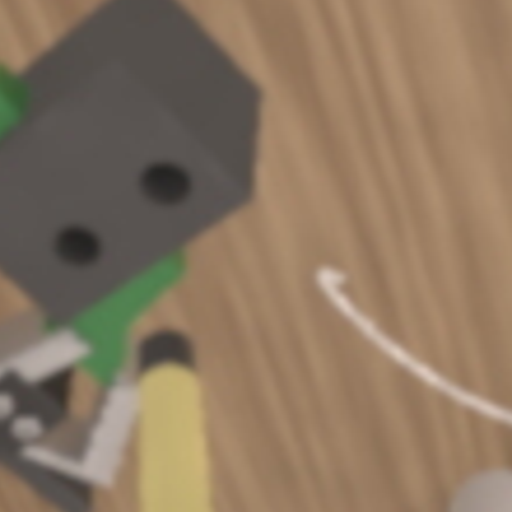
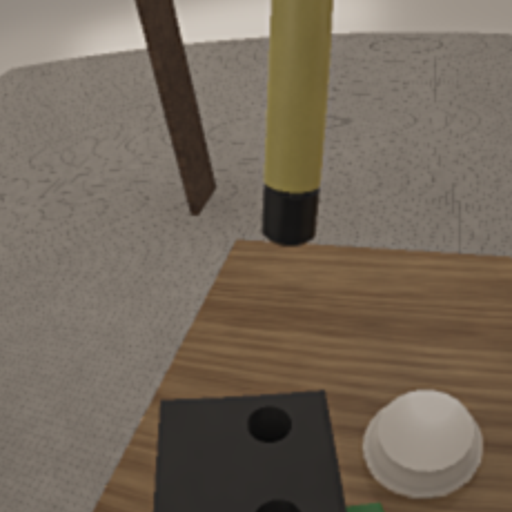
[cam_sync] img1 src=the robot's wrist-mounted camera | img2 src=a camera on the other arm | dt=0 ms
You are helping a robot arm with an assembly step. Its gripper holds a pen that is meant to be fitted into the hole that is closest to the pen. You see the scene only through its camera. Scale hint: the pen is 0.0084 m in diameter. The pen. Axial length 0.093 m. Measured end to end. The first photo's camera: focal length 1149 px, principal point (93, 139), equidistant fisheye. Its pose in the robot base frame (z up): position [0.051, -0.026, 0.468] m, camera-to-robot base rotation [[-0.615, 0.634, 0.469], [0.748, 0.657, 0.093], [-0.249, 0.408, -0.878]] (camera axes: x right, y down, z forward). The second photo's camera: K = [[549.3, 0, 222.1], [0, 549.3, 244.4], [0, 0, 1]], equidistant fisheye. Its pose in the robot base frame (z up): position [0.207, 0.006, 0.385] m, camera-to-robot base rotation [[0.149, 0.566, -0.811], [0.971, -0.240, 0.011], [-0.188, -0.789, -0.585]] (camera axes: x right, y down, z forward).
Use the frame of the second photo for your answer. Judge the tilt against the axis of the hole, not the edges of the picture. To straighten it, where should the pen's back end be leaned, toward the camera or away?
It should be leaned toward the camera.
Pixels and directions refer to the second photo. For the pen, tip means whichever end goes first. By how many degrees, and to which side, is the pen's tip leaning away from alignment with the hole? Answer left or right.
3.5 degrees, left
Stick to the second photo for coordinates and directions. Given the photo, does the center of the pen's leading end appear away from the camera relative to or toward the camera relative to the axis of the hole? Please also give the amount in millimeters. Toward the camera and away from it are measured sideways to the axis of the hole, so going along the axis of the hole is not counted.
Away, 4 mm
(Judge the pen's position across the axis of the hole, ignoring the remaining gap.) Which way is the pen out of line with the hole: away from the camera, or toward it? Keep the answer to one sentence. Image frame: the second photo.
It is out of line away from the camera.
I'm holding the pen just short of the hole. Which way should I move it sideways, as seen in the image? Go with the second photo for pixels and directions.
Left.
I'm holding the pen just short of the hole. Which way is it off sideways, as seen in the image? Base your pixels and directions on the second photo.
Right.
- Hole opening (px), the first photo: (165, 184)
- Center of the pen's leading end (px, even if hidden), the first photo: (165, 347)
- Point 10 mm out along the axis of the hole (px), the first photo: (158, 215)
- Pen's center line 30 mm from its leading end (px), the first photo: (175, 496)
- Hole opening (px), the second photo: (269, 424)
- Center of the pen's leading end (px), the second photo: (288, 237)
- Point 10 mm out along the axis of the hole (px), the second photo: (269, 394)
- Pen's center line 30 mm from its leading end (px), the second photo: (300, 40)
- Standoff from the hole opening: 44 mm
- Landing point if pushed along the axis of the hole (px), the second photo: (284, 408)
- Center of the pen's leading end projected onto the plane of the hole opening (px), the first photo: (194, 185)
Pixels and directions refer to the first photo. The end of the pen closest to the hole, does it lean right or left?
It leans left.
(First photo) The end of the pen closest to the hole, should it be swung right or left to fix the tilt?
It should be swung right.
